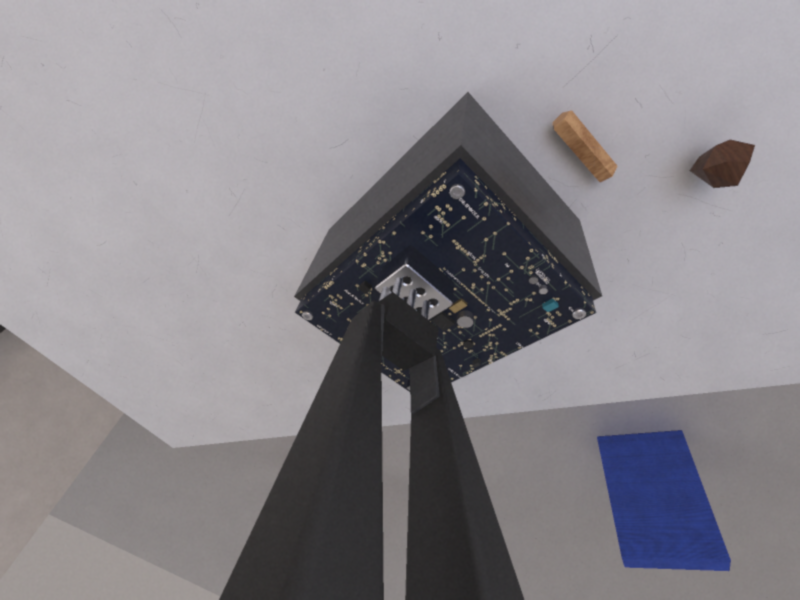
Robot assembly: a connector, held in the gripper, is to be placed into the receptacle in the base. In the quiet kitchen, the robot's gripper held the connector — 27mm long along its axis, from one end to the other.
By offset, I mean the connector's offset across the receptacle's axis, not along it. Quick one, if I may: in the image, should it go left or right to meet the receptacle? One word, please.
right
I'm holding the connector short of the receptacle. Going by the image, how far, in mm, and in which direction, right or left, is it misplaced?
3.0 mm, left
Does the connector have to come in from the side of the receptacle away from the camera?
No
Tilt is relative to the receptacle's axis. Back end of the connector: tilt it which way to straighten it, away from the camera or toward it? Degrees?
Toward the camera, 2.5°
